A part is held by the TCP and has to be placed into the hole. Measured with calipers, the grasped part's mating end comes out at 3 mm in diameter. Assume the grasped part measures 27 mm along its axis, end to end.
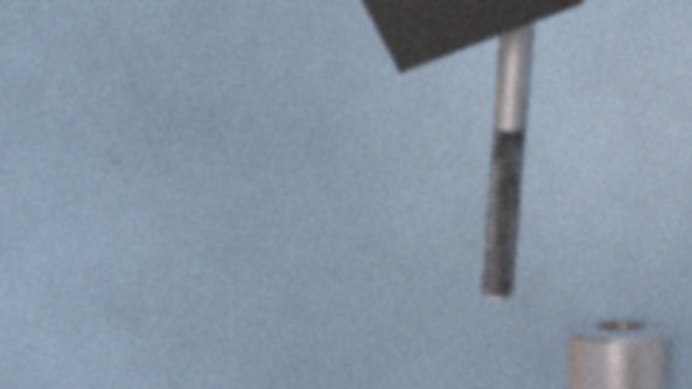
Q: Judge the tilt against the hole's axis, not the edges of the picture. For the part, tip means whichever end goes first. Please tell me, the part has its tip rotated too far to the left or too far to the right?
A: Too far to the left.
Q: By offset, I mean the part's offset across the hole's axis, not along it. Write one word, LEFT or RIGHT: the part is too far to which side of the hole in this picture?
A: LEFT
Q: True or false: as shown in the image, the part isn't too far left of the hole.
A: False
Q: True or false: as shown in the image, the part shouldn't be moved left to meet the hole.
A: True
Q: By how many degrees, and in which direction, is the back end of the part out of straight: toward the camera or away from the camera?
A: 7.7°, toward the camera
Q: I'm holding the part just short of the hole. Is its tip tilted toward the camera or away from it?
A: Away from the camera.
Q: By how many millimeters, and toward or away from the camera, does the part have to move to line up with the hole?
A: 1.6 mm toward the camera.
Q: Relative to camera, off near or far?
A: Far
